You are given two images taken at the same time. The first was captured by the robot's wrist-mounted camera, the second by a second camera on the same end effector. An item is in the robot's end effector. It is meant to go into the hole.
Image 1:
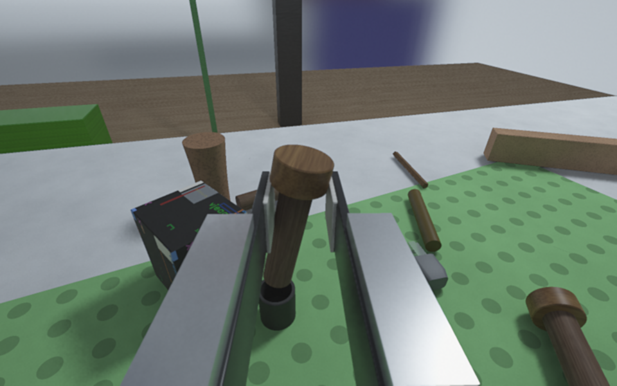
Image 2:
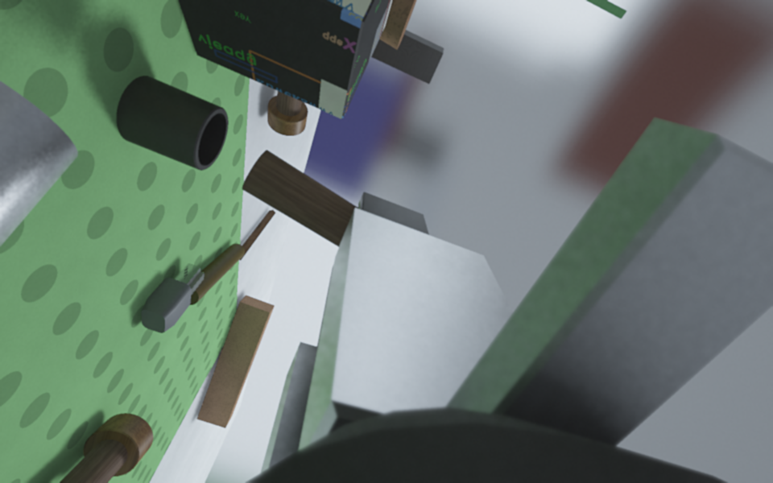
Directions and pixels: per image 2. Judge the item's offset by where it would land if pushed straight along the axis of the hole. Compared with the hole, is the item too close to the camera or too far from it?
Too close
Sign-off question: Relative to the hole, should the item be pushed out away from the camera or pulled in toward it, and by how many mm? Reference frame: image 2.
Out away from the camera, 4.4 mm
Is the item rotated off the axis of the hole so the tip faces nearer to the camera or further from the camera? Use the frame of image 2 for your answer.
nearer
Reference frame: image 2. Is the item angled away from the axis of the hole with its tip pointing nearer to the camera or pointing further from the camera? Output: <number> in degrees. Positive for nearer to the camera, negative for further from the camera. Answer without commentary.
6
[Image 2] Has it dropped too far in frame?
Yes
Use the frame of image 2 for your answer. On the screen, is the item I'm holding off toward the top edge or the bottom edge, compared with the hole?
bottom
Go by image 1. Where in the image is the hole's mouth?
(276, 288)
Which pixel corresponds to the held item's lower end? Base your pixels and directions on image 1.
(277, 276)
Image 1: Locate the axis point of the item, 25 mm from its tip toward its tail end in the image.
(286, 239)
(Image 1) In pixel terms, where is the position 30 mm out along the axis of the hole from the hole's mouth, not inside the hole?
(273, 249)
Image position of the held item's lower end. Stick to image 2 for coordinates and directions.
(255, 169)
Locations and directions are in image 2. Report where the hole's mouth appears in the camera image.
(213, 139)
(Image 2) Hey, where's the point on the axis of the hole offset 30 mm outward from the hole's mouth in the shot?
(302, 176)
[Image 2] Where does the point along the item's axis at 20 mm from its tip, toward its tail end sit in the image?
(310, 204)
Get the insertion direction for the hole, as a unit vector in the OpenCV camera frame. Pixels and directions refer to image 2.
[-0.92, -0.37, -0.12]
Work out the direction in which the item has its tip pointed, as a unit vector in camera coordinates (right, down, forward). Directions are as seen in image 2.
[-0.83, -0.51, -0.23]
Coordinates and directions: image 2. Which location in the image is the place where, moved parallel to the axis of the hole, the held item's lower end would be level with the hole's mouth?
(203, 148)
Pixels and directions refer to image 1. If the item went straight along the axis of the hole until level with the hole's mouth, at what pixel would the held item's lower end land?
(278, 297)
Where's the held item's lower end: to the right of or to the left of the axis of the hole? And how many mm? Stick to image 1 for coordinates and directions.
1.1 mm right
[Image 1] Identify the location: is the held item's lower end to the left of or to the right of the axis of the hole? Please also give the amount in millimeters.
1.1 mm right
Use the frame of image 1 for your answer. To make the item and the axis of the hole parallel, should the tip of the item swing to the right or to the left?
right
